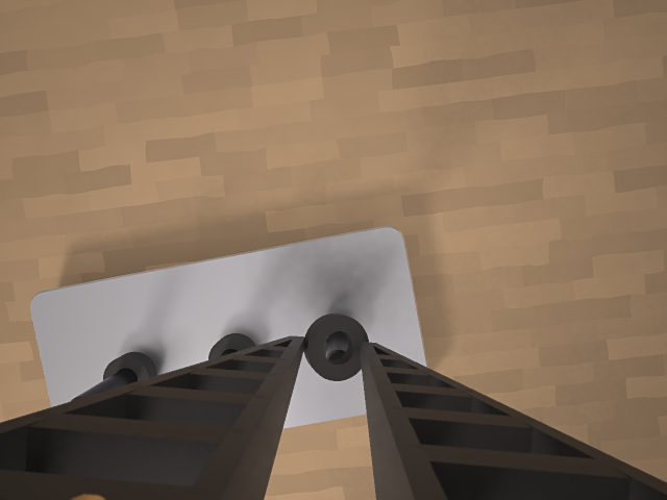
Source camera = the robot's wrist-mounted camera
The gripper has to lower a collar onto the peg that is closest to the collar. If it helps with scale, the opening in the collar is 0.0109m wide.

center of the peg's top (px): (338, 363)
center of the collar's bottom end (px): (333, 344)
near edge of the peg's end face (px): (339, 352)
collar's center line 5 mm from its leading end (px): (337, 346)
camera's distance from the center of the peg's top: 13.2 cm
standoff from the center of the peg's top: 5.6 mm
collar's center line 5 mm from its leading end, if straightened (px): (332, 348)
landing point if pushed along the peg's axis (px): (333, 339)
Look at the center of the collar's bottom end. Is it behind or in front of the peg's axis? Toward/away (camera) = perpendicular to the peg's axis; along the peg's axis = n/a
in front
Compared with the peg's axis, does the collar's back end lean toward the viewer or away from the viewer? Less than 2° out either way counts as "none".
toward
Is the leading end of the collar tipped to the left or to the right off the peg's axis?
left
